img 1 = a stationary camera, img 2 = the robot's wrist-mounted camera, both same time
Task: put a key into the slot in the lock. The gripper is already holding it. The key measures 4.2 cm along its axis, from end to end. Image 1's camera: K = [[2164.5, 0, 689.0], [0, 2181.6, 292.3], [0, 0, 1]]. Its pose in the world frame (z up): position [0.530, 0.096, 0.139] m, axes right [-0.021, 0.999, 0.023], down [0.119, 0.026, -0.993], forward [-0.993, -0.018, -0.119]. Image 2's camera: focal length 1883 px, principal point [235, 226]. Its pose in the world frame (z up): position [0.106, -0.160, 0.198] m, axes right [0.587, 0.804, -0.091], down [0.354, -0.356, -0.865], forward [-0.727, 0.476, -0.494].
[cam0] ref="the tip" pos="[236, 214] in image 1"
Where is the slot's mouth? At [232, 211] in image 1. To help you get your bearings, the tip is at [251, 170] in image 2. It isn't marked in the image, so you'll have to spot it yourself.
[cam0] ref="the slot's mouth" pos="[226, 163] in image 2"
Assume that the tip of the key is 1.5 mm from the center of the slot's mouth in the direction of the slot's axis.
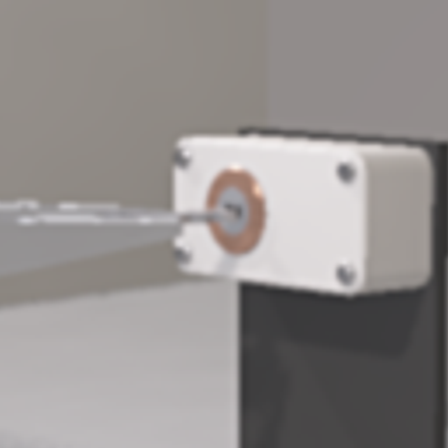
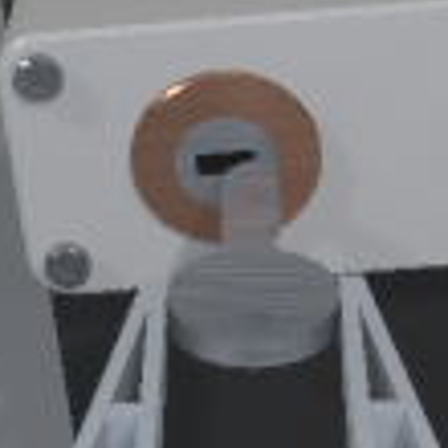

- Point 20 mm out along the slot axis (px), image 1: [176, 215]
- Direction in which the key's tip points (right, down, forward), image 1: [0.61, -0.08, 0.79]
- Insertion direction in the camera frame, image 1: [0.61, -0.08, 0.79]
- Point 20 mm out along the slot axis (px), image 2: [225, 241]
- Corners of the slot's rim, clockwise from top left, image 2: [194, 154], [254, 149], [256, 171], [197, 176]
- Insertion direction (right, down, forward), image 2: [0.00, -0.50, 0.87]
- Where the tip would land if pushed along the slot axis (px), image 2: [251, 165]
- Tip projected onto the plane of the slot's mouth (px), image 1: [240, 214]
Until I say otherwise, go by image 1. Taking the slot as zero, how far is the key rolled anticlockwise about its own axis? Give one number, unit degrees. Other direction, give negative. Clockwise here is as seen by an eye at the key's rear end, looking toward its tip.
-4
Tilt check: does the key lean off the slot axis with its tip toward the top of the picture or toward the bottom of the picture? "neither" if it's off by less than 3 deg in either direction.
neither
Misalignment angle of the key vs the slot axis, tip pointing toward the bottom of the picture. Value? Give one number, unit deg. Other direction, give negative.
0
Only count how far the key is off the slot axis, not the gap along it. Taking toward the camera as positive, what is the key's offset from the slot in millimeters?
3.1 mm
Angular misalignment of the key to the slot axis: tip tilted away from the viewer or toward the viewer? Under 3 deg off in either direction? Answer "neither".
neither
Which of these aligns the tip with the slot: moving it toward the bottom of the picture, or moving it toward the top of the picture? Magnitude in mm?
1.0 mm up
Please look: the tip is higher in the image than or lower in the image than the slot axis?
Lower
